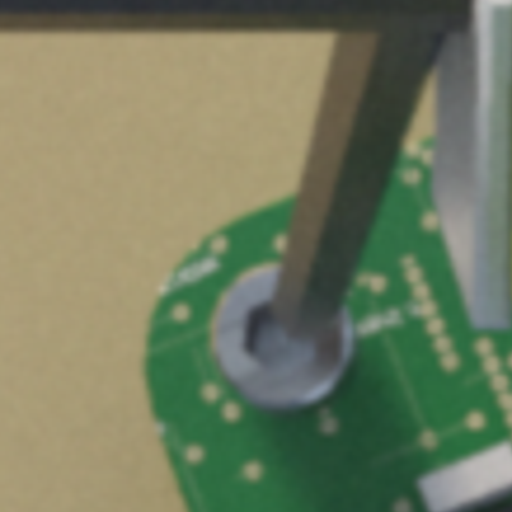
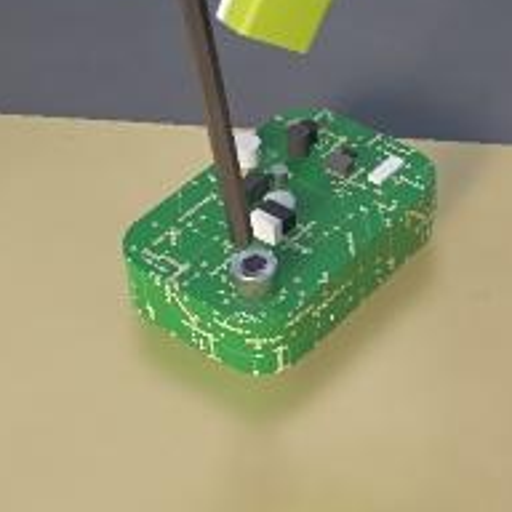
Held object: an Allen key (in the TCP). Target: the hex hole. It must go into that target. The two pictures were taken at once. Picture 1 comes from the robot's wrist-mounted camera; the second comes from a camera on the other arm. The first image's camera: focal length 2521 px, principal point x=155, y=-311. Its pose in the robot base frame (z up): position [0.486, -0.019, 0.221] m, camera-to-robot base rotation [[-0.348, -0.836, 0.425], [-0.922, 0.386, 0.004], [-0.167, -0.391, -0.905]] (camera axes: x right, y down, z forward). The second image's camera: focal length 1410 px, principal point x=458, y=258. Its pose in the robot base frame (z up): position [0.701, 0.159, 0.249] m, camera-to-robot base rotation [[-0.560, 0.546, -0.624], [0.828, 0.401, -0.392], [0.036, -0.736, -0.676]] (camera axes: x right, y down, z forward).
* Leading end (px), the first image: x=305, y=309
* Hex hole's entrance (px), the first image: x=280, y=334
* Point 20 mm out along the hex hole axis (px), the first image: x=244, y=287
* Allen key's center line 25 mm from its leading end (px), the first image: x=328, y=235
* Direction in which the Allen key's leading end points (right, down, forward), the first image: [-0.01, 0.42, 0.91]
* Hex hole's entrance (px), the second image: x=254, y=263
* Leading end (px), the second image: x=243, y=242
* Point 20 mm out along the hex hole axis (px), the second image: x=248, y=197
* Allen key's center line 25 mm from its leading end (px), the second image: x=224, y=149
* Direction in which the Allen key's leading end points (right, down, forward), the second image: [0.08, 0.81, 0.57]
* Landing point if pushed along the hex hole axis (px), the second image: x=245, y=258
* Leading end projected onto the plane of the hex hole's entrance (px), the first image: x=313, y=320
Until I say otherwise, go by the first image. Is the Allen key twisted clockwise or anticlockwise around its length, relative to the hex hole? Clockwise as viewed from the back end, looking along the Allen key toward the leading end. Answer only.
Clockwise
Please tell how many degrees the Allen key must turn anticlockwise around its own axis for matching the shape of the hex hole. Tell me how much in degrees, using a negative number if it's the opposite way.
20
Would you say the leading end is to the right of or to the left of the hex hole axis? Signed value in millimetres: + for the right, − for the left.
2.5
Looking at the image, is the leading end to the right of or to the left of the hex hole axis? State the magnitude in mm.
2.5 mm right
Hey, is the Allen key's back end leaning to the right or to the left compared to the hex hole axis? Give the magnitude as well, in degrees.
10° right
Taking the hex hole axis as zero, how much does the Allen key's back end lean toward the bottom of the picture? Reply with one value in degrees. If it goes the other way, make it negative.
-1
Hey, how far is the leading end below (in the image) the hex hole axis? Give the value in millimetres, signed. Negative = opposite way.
-1.0
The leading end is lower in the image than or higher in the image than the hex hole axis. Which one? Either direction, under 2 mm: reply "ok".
ok
